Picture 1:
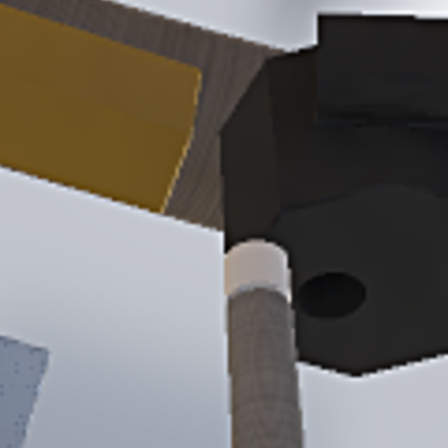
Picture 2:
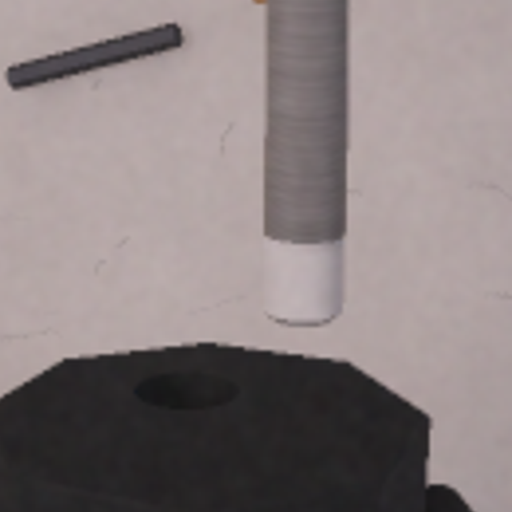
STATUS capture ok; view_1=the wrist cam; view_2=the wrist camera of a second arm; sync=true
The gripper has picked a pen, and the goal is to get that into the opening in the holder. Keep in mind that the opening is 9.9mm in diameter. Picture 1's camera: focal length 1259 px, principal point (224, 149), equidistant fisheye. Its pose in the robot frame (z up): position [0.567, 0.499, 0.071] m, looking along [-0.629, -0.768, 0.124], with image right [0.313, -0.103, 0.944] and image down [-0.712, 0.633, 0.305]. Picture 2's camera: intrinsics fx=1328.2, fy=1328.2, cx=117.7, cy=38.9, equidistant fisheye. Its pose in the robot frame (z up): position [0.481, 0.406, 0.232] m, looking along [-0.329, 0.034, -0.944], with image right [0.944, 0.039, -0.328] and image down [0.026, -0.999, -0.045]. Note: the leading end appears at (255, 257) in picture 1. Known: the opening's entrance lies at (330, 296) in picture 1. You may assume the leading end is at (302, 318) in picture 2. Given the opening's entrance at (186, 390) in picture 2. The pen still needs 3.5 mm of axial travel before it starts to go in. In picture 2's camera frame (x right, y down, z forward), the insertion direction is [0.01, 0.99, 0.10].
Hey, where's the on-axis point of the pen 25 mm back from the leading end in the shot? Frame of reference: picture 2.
(307, 76)
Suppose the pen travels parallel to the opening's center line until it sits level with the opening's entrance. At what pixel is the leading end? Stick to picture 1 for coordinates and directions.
(253, 237)
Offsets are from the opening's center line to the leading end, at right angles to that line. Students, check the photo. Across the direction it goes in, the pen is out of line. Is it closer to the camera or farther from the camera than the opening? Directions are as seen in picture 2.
Farther
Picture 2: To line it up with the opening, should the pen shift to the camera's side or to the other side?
the camera's side
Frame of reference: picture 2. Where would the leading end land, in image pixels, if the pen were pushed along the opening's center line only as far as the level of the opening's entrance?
(301, 350)
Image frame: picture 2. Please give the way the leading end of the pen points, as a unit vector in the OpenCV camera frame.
[0.01, 0.99, 0.10]
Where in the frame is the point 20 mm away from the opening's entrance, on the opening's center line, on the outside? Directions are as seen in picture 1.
(345, 412)
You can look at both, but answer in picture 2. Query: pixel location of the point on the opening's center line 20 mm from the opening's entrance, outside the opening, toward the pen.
(187, 185)
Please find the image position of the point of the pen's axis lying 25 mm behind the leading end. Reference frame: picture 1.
(266, 413)
